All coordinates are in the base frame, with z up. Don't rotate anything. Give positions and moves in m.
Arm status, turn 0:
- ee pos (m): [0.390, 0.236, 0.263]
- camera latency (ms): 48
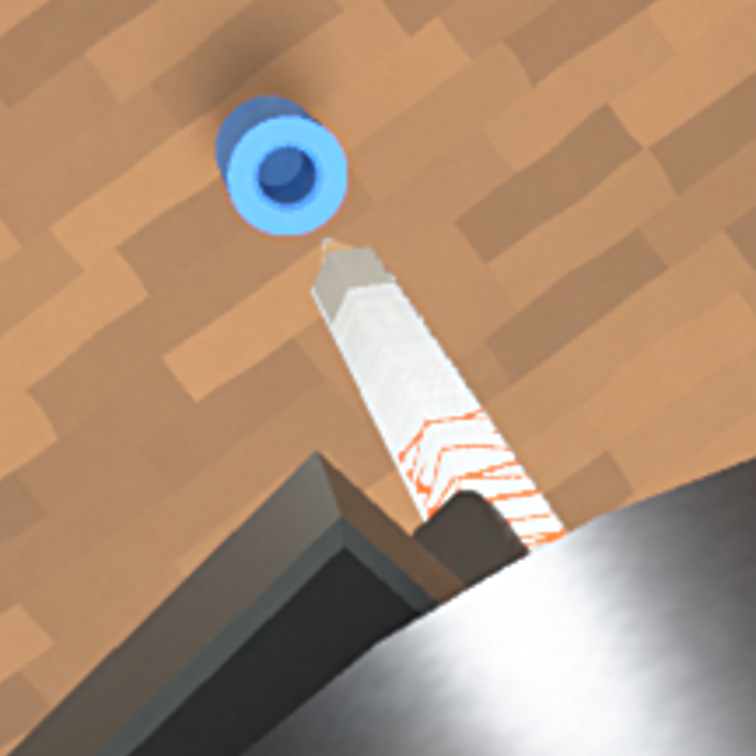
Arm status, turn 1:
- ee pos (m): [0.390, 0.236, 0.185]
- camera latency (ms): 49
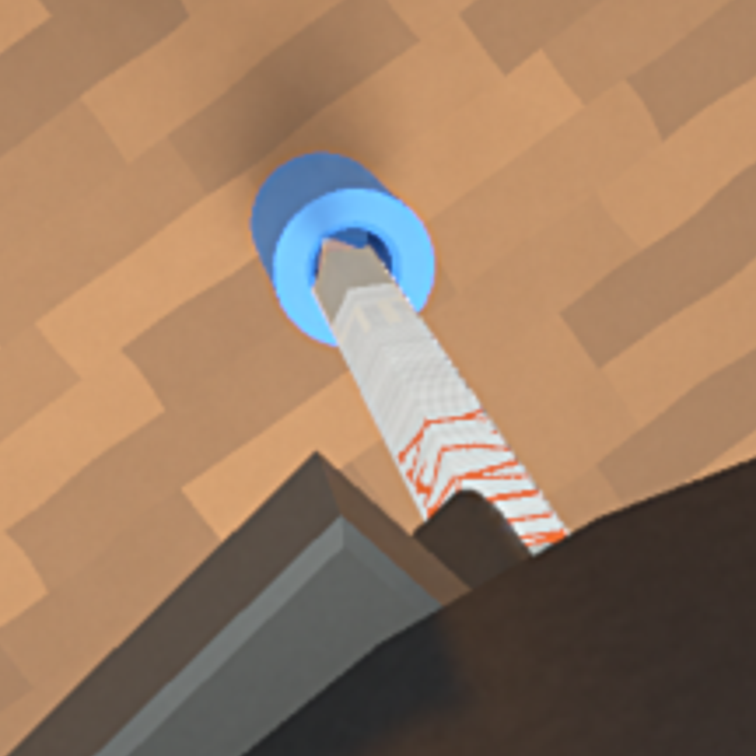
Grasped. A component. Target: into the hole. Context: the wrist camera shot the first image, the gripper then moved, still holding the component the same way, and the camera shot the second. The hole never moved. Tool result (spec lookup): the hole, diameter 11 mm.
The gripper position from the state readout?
[0.390, 0.236, 0.185]
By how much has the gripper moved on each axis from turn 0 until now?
[0.000, 0.000, -0.078]
